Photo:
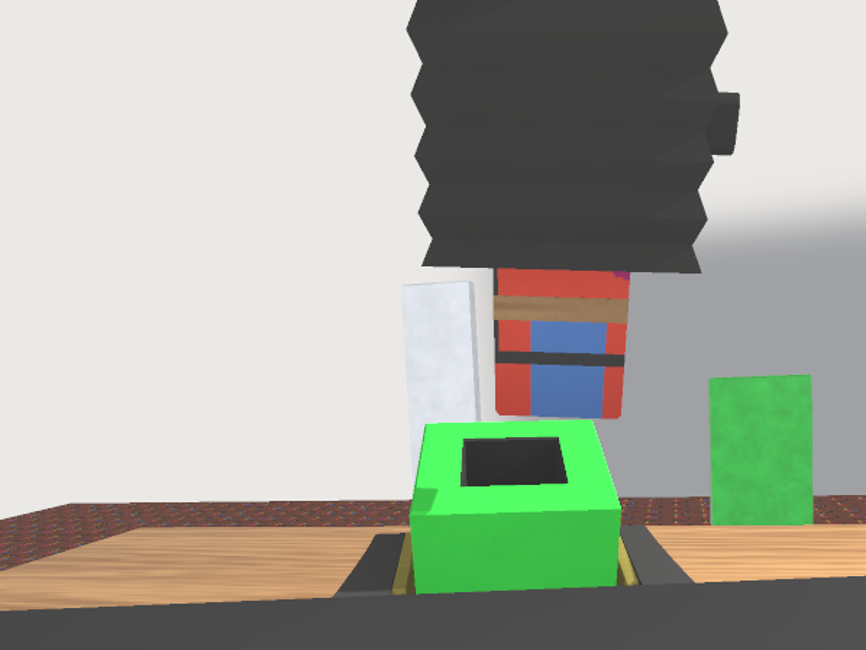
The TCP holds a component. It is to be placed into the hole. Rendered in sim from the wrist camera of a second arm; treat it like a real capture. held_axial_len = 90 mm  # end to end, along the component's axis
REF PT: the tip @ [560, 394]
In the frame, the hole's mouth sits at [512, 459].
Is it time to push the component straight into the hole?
No. Roll the component 8° counterclockwise, as seen from its tail end. Move the component 6.5 mm left and 14.4 mm away from the camera. Then push it straight in.
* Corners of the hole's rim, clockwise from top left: [464, 439], [556, 437], [566, 482], [462, 485]
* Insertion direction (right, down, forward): [-0.01, 0.90, 0.44]
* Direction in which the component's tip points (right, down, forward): [-0.01, 0.90, 0.44]
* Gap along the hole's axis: 16.9 mm
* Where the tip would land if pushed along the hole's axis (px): [557, 510]
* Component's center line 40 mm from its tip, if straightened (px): [569, 25]
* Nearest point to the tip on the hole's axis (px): [511, 355]
